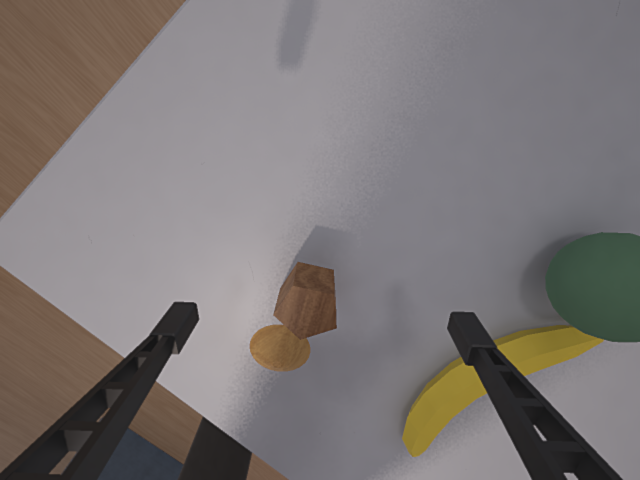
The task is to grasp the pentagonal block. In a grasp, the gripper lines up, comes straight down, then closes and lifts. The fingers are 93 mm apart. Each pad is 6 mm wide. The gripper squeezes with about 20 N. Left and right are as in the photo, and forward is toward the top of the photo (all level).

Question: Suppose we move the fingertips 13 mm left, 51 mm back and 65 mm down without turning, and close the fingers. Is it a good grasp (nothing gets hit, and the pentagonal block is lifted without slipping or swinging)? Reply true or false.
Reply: true
